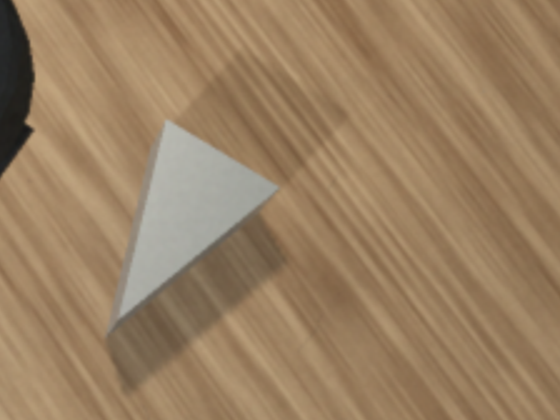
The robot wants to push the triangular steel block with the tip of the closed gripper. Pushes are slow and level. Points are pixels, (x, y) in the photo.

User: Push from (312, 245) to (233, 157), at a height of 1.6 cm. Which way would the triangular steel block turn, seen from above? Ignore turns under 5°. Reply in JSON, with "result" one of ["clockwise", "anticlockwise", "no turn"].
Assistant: {"result": "anticlockwise"}
